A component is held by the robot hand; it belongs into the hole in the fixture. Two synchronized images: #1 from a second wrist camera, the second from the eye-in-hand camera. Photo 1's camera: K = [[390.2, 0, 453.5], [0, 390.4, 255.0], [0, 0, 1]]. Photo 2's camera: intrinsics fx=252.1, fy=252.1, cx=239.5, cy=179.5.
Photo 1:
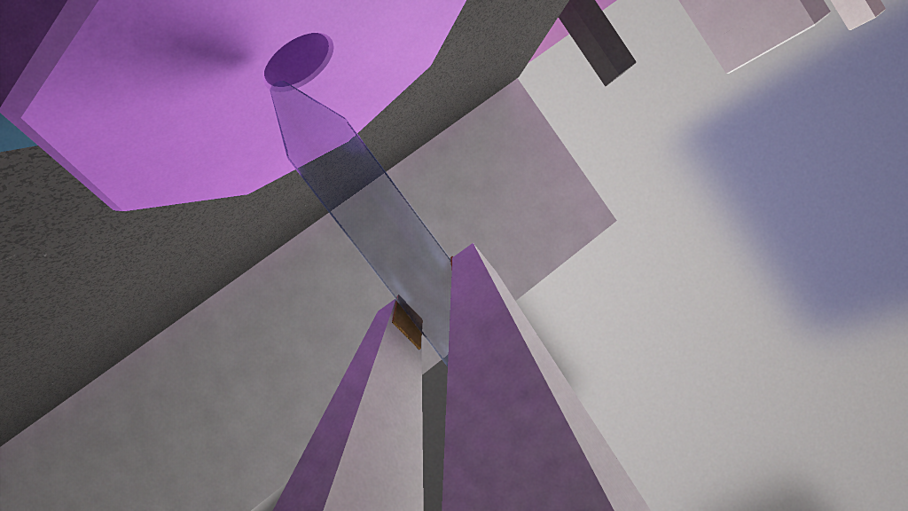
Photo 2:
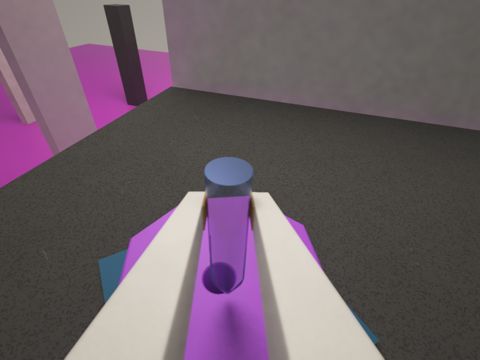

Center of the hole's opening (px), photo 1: [299, 64]
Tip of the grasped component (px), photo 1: [277, 86]
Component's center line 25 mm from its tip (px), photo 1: [335, 162]
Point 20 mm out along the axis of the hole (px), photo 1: [341, 119]
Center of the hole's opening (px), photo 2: [219, 277]
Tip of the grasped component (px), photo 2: [227, 290]
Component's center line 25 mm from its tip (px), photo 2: [227, 266]
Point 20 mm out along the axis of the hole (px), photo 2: [218, 259]
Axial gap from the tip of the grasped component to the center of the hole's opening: 7.4 mm
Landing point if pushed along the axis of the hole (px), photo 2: [227, 296]
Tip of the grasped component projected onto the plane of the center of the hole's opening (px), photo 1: [260, 63]

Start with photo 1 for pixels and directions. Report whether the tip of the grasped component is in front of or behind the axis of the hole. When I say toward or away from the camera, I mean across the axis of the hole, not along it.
In front

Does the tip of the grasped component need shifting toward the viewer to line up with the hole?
No

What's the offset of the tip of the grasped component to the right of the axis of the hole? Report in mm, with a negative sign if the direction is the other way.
-8.8

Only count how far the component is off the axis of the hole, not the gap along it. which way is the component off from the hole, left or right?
left

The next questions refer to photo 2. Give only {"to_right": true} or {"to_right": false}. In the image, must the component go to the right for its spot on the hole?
{"to_right": false}

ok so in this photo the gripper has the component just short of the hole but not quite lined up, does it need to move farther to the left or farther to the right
farther to the left
